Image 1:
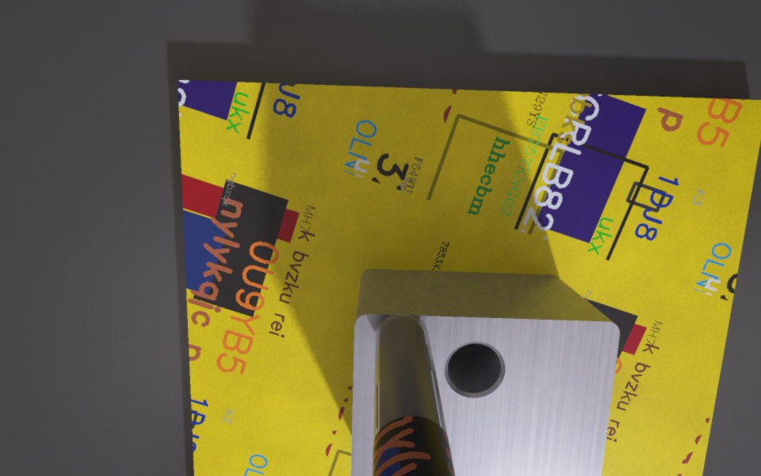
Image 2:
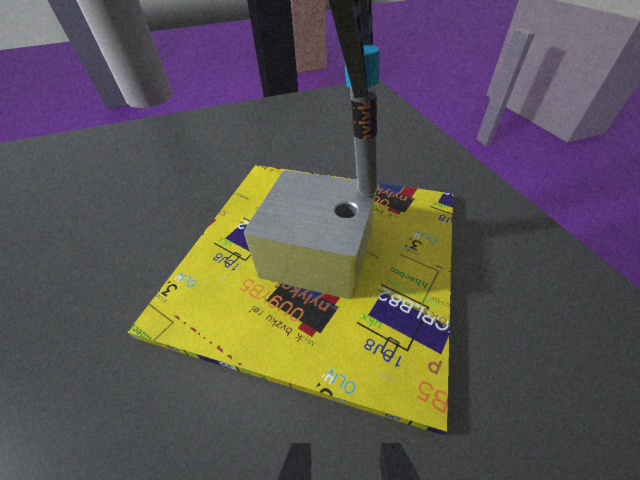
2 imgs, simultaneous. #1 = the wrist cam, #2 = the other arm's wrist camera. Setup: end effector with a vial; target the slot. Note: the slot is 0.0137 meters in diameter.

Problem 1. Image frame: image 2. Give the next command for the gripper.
Tilt the vial's tail end 6° to the right, pivoting on its tip. Shift the vial 12.9 mm to the left and 17.1 mm toward the viewer. Then slide it straight in.
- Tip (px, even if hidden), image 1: (401, 334)
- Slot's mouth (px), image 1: (474, 370)
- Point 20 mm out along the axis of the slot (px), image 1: (491, 412)
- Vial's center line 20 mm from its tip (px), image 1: (405, 381)
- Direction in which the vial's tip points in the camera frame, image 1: [0.00, -0.30, 0.95]
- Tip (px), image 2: (368, 190)
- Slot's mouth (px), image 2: (346, 209)
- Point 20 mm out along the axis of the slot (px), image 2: (346, 183)
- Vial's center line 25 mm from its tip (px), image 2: (366, 156)
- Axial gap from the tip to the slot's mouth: 2.1 mm
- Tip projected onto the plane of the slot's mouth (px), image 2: (367, 193)
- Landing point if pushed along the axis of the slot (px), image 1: (401, 331)
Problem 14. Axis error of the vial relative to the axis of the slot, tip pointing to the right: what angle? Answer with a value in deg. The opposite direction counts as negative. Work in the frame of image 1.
2
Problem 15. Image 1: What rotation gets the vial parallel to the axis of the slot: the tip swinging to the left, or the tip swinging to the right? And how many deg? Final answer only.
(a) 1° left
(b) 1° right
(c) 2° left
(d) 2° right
c
